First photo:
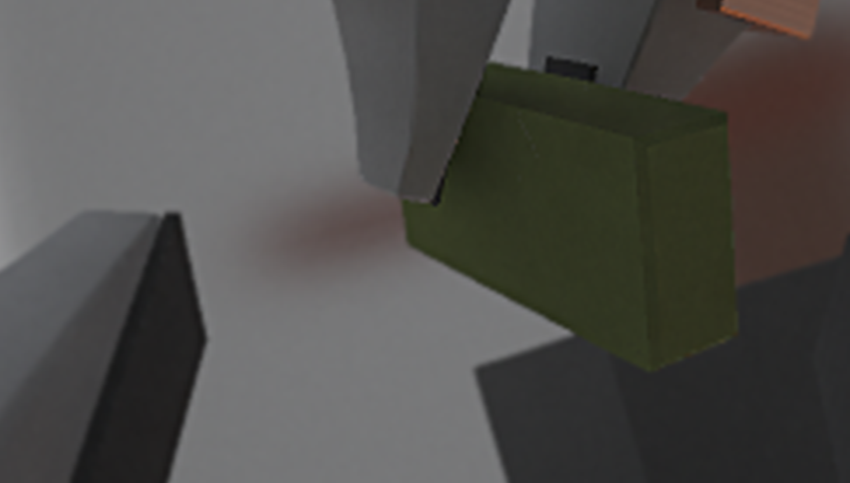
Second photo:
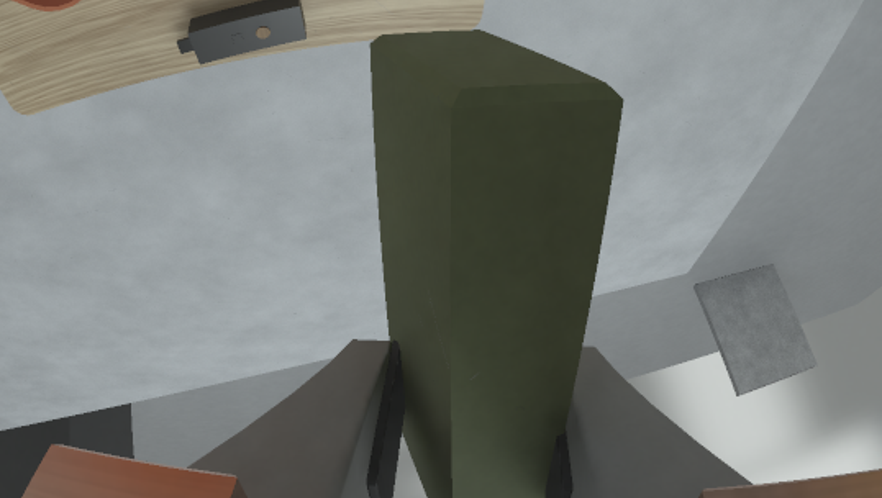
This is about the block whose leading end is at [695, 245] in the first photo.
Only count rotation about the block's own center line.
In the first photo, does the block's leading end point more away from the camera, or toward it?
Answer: toward

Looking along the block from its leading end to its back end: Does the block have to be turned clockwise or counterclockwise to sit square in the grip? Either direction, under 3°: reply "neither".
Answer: clockwise

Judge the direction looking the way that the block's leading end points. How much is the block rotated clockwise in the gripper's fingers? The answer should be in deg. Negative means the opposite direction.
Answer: 22.2

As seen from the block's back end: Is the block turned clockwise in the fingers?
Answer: yes
